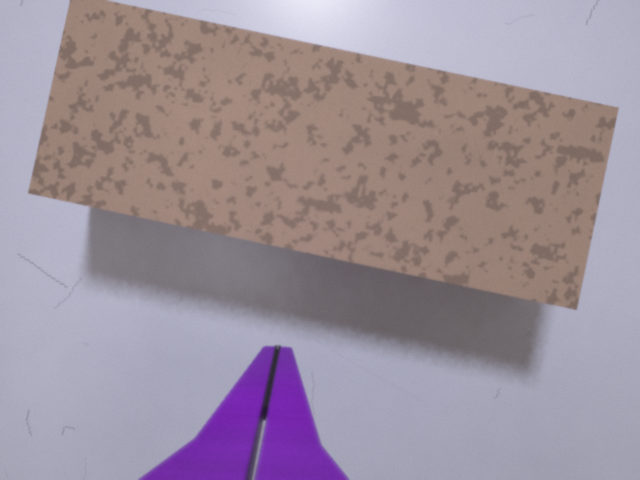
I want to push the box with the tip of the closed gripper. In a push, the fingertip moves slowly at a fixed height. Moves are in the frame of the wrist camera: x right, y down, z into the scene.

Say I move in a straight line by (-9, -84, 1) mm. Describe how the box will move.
It slides, and turns clockwise by about 40° (seen from above).

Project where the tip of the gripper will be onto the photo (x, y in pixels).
(243, 28)
